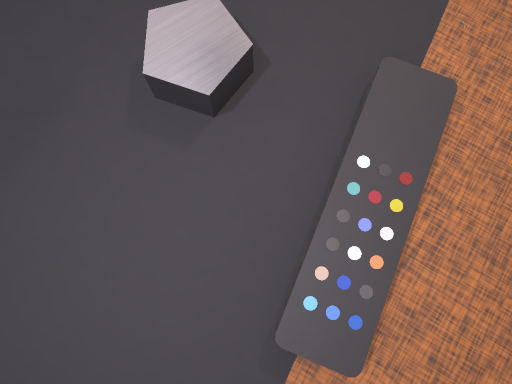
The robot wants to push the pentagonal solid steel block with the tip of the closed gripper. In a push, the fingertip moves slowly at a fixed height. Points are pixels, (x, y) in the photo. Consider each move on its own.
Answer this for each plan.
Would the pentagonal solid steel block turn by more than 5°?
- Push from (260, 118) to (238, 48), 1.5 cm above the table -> Yes.
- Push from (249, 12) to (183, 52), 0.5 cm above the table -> Yes.
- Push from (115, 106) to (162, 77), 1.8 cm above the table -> No.
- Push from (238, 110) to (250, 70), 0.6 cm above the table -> Yes.
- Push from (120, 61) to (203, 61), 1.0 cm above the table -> No.
